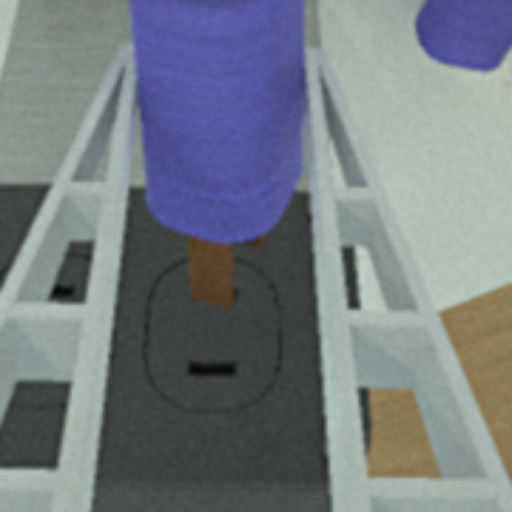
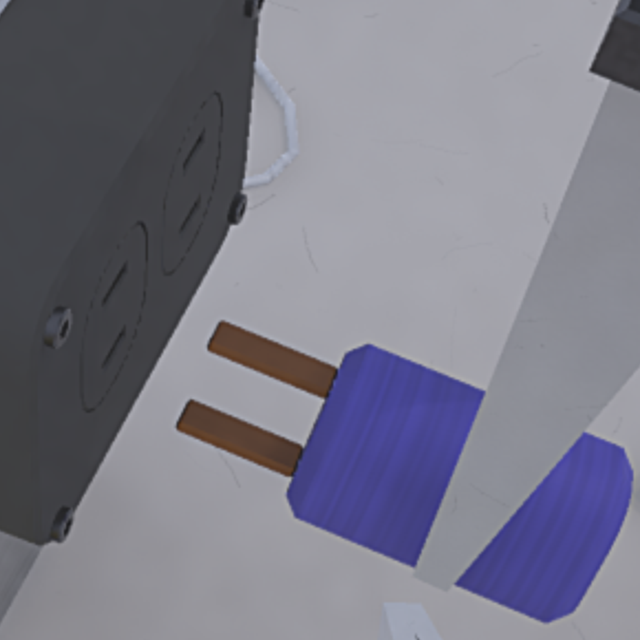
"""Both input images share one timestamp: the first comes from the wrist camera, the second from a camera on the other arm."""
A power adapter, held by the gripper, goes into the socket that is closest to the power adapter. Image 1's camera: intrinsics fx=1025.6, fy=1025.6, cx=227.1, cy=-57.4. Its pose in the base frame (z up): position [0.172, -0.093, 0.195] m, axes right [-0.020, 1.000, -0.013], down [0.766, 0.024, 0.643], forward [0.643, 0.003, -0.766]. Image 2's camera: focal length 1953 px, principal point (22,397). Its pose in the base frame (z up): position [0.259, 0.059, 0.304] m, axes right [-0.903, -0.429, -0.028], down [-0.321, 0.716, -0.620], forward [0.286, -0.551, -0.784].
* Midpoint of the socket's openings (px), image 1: (213,329)
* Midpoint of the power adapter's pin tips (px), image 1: (229,270)
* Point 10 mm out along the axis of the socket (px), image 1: (213,294)
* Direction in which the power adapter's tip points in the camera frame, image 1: [0.03, 0.86, 0.50]
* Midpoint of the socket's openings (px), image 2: (114,318)
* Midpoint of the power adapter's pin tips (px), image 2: (196,374)
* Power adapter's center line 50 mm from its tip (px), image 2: (564,527)
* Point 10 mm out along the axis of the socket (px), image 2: (185,342)
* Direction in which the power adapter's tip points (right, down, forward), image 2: [-0.91, -0.39, 0.12]
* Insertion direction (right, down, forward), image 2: [-0.90, -0.32, 0.29]
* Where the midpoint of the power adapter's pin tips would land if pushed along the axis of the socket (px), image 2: (107,343)
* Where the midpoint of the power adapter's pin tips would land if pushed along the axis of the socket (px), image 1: (227,314)
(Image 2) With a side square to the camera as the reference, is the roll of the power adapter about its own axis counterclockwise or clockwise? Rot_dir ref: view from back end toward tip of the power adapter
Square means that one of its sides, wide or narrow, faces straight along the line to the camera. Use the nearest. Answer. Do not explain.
Counterclockwise
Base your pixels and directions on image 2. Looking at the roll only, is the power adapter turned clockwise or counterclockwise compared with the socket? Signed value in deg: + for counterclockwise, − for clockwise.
-22
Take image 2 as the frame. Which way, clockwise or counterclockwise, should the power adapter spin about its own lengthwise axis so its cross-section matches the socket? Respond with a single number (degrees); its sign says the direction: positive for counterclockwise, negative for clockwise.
22
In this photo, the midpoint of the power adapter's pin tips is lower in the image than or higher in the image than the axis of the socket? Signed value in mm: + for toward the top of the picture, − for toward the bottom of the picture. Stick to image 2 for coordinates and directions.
-3.4
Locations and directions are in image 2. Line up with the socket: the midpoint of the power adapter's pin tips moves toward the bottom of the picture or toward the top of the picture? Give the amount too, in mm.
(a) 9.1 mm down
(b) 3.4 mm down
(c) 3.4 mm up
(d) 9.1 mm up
c
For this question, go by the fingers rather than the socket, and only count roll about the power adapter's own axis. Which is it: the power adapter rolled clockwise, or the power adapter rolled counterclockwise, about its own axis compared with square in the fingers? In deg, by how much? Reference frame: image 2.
Clockwise, 23°
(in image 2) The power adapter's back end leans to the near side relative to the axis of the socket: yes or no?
No
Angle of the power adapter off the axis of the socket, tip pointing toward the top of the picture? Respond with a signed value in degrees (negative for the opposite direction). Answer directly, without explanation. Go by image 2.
4
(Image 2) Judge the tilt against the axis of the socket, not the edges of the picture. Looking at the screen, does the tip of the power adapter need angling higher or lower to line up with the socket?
Lower
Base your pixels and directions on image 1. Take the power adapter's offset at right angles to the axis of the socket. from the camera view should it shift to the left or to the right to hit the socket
to the left
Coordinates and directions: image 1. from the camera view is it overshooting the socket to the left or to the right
to the right
